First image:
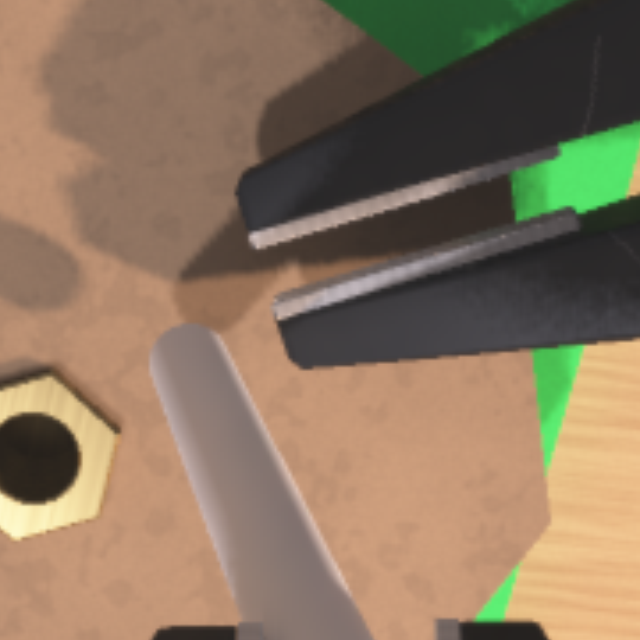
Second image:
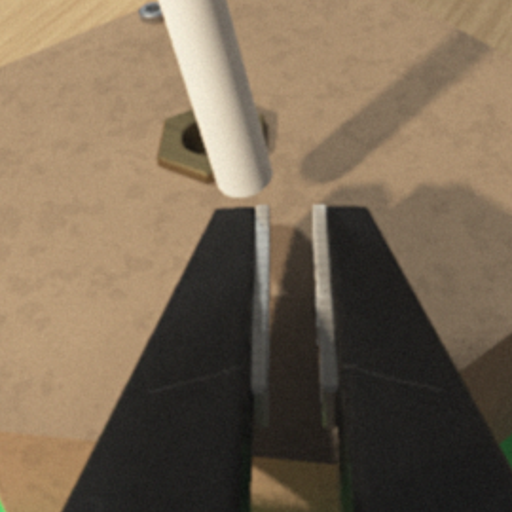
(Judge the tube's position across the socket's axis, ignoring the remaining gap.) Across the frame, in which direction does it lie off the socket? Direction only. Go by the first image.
right
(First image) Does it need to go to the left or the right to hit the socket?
left
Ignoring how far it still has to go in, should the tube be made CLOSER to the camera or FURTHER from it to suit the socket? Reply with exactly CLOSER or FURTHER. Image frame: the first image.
FURTHER
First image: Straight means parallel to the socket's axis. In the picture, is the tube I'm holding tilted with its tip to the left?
Yes
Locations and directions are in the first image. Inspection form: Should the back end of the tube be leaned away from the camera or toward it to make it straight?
The back end should be leaned 4° toward the camera.
